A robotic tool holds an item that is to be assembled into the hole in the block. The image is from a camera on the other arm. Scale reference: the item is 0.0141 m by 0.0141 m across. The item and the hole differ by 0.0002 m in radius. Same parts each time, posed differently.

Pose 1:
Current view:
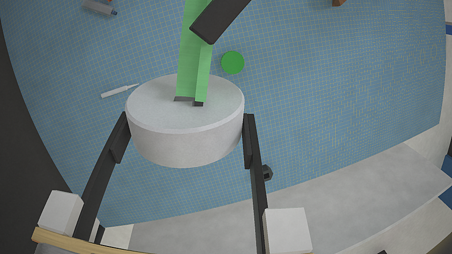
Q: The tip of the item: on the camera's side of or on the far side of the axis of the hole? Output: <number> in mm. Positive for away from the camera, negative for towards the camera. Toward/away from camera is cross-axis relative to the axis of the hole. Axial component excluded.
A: -3

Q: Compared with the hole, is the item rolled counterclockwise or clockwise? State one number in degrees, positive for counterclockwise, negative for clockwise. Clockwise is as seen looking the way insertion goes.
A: 0

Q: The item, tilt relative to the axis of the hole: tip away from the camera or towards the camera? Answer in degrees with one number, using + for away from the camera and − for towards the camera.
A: -9
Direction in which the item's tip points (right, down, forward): [-0.15, 0.89, 0.43]

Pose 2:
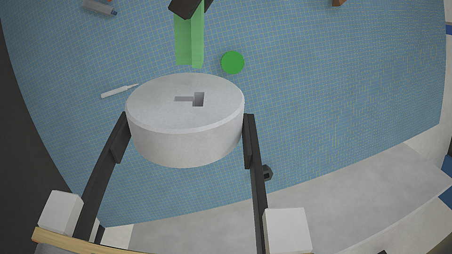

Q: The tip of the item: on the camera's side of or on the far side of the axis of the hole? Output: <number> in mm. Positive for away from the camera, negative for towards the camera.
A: 19

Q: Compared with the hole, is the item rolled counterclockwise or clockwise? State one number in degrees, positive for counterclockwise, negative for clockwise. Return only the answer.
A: -2

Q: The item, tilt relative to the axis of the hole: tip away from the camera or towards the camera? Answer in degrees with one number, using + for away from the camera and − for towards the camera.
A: 0
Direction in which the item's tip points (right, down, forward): [-0.04, 0.81, 0.59]

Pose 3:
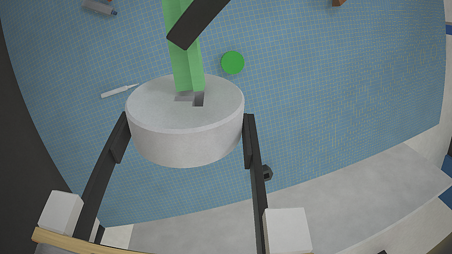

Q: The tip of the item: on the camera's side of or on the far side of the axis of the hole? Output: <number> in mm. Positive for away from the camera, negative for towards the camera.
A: 6

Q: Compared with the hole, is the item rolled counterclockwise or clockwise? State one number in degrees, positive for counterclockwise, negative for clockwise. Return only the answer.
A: 0

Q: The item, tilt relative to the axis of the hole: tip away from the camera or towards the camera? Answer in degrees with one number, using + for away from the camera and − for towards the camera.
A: -14
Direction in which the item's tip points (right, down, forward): [0.12, 0.91, 0.40]

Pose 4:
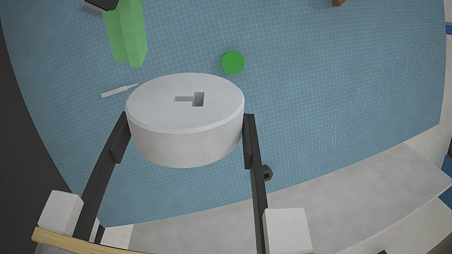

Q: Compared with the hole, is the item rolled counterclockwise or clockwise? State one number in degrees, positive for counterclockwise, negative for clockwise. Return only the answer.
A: 2

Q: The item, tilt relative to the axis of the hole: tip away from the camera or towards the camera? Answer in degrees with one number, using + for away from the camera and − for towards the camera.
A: 14
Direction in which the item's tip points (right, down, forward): [-0.07, 0.63, 0.77]

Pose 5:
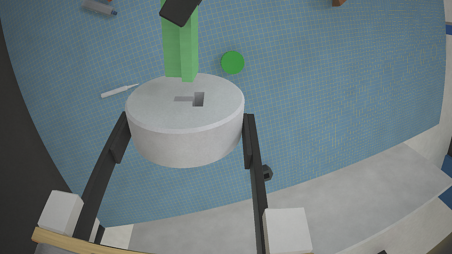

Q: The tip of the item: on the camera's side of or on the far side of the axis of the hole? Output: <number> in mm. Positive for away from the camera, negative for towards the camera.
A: 3

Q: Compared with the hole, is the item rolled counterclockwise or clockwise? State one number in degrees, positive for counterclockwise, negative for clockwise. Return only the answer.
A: -7

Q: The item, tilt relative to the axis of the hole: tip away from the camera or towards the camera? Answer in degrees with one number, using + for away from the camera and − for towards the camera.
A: 0
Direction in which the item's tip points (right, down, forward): [-0.04, 0.81, 0.59]

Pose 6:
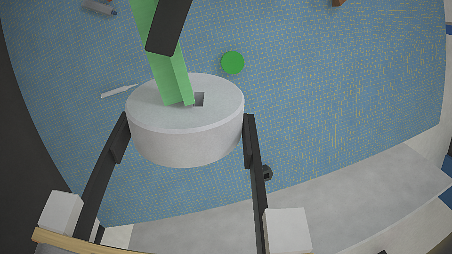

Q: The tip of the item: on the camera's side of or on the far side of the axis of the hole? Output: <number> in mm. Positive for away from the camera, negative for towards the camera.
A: -3

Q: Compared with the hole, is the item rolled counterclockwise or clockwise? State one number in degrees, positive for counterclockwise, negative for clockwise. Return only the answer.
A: 12

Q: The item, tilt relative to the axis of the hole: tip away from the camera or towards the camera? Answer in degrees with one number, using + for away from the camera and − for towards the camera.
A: 2
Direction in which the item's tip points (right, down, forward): [0.16, 0.75, 0.64]

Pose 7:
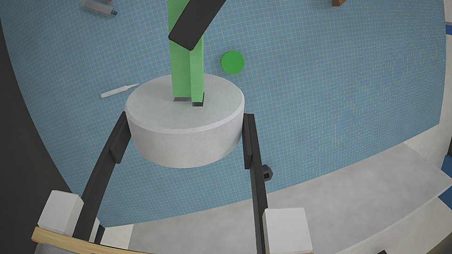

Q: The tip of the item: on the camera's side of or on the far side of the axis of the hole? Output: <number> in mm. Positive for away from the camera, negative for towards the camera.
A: 0

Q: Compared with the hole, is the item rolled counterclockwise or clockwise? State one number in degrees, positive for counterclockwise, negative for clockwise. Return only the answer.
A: 0

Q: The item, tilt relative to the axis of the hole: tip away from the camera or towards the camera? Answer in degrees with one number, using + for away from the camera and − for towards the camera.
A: 0
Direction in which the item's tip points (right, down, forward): [-0.04, 0.81, 0.59]

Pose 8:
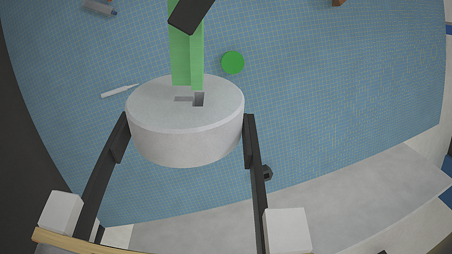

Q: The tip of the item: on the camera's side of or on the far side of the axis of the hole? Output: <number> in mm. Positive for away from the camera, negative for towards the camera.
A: 0

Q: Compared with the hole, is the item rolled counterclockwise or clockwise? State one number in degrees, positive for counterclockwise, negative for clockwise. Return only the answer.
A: 0

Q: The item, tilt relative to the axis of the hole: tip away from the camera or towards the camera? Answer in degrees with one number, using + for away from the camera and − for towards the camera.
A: 0
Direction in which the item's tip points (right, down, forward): [-0.04, 0.81, 0.59]
